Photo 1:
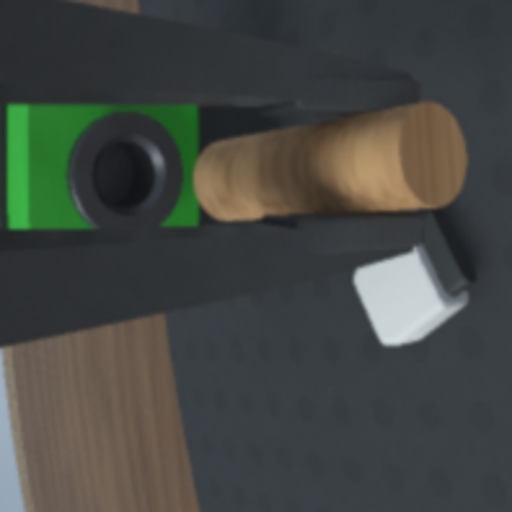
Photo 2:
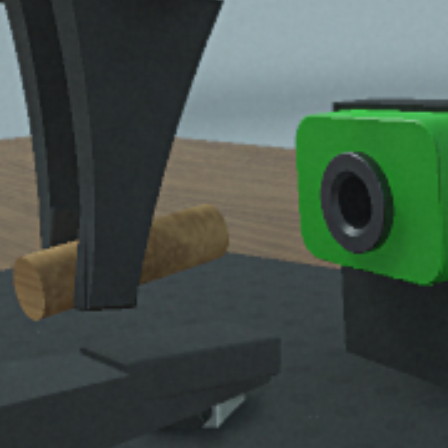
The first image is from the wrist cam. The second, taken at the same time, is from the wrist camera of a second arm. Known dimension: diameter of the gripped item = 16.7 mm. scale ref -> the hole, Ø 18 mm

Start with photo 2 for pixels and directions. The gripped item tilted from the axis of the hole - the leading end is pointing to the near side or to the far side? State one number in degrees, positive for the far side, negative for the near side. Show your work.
If it were straight, the gripped item would be seen about 61° from end-on
It's seen about 57° from end-on
Its back end leans 61 - 57 = 4° to the near side, so its leading end points to the far side
Final answer: +4
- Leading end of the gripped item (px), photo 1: [226, 180]
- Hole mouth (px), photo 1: [129, 174]
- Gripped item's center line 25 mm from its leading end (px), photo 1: [301, 171]
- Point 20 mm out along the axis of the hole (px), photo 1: [160, 176]
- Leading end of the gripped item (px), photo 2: [211, 230]
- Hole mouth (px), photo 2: [350, 203]
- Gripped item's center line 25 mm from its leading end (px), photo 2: [138, 253]
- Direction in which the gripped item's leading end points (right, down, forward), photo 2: [0.71, -0.18, 0.68]
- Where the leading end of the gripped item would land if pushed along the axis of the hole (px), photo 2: [350, 204]
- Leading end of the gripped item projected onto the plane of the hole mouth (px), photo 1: [130, 175]
